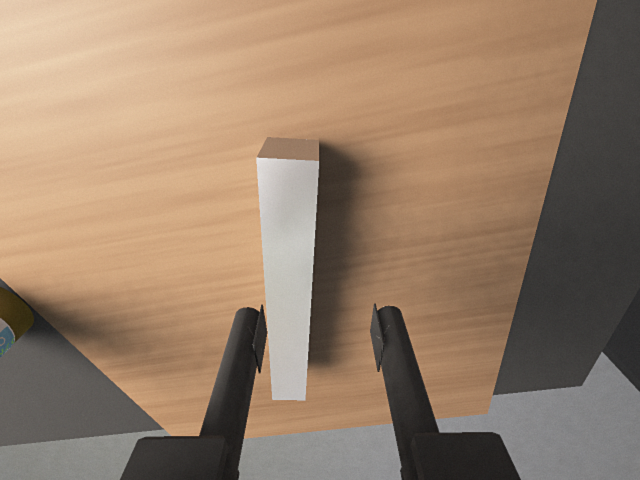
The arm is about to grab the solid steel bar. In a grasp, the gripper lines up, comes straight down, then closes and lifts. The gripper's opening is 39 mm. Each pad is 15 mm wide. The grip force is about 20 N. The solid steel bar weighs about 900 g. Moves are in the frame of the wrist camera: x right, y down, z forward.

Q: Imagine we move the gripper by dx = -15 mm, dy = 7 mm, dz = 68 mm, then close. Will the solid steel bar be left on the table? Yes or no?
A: No
